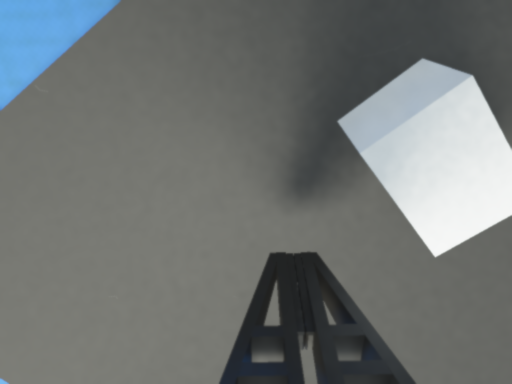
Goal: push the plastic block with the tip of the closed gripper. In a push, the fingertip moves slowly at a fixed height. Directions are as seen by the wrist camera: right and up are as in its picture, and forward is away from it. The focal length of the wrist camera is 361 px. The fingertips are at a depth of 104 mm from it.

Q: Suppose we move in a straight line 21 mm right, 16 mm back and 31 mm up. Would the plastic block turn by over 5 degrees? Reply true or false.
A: true

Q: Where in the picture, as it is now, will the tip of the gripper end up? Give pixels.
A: (384, 146)

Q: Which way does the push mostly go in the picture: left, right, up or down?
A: up

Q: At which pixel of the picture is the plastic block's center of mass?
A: (429, 157)

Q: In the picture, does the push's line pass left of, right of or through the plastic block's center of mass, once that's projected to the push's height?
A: Left of it

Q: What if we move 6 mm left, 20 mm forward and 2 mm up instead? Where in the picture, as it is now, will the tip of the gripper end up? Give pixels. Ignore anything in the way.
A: (270, 243)
